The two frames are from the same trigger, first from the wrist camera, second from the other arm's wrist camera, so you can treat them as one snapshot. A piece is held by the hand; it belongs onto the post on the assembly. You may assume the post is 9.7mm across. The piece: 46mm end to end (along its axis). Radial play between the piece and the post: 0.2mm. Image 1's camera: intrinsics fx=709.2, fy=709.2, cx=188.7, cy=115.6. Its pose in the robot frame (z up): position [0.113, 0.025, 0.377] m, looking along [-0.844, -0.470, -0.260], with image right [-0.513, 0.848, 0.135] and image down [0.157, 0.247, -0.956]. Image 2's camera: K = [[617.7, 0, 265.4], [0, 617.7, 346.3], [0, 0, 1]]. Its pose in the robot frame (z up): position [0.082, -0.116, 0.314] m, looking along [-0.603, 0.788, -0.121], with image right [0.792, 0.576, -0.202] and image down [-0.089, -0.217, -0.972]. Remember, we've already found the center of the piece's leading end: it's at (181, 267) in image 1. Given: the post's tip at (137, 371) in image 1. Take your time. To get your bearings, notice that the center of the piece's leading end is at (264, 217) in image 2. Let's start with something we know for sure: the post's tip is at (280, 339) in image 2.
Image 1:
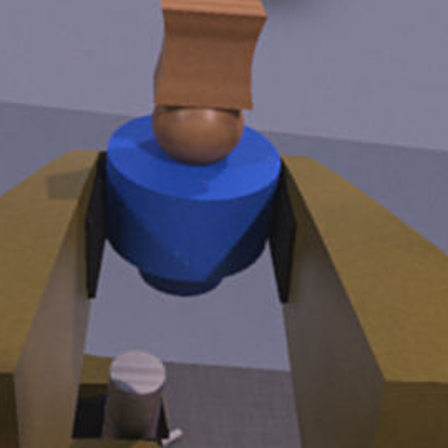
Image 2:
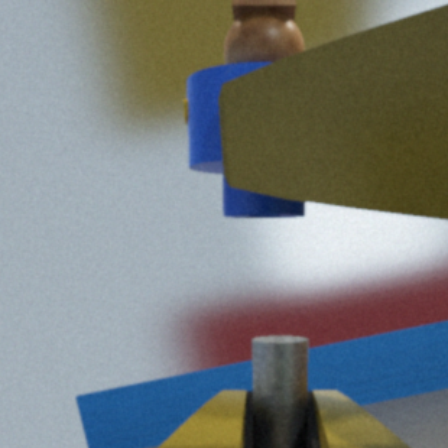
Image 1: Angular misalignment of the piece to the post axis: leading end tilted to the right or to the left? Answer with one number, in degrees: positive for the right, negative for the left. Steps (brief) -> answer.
Leading end at (181, 267)
30 mm back along its center line: (199, 105)
If it were straight, that would be at (208, 106)
The difference has a component of 8.3 px to the left
At about 6.85 px/mm, that's 8.3 / 6.85 = 1.2 mm
Its rear end leans asin(1.2 / 30) = 2° that way, so its leading end points to the right
Answer: 2
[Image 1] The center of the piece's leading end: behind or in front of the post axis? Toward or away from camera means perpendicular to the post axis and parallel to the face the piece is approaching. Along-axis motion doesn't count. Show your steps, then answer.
Image 1: leading end at (181, 267), post at (137, 371)
Image 2: leading end at (264, 217), post at (280, 339)
Let g be the gap along the axis, d the offset away from image 1's camera, and s the offset to the right in image 1
s ≈ 4.5 mm
In image 1 it looks 16.8 mm out along the axis: 0.68 g + 0.73 d - 0.02 s = 16.8
In image 2 it looks 21.6 mm out along the axis: 0.99 g + 0.01 d + 0.12 s = 21.6
Solving: g = 21.2 mm, d = 3.4 mm
Answer: behind
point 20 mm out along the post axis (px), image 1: (150, 282)
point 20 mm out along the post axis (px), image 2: (280, 221)
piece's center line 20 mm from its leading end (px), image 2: (264, 97)
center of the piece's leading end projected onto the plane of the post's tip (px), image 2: (264, 335)
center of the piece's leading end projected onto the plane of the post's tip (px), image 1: (165, 361)
